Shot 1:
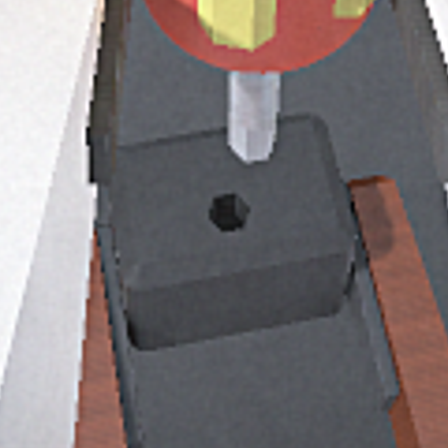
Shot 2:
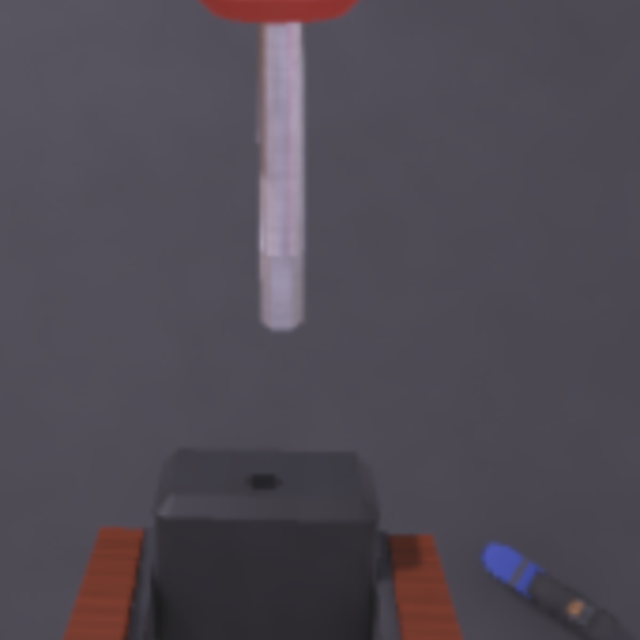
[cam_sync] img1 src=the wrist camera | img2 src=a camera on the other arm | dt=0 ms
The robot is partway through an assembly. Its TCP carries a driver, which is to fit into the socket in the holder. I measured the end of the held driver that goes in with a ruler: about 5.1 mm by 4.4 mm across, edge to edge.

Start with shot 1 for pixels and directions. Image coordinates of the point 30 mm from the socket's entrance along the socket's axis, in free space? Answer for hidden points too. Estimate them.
(231, 89)

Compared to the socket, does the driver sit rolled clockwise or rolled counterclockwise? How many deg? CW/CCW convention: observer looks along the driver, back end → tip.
0°

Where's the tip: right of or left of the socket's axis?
Right

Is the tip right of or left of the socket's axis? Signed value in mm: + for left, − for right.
-3

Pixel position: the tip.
(252, 142)

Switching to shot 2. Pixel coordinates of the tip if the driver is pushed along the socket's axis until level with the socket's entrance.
(277, 492)

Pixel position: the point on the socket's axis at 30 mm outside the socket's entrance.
(268, 266)

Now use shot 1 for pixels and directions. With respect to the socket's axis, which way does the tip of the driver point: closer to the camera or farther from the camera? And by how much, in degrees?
Farther, 6°

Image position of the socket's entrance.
(229, 212)

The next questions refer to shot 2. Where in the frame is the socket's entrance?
(263, 482)

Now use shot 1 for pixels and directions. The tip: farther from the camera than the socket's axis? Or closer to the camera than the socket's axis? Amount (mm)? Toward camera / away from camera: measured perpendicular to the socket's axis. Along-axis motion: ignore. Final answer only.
Closer, 3 mm

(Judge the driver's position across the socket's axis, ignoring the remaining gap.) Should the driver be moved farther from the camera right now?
Yes

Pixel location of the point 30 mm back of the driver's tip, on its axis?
(256, 20)

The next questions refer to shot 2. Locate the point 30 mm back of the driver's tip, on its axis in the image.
(280, 88)

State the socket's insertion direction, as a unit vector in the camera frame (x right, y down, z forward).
[-0.02, 0.94, 0.33]

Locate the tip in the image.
(281, 323)

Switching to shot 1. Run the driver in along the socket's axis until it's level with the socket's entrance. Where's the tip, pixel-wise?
(248, 234)
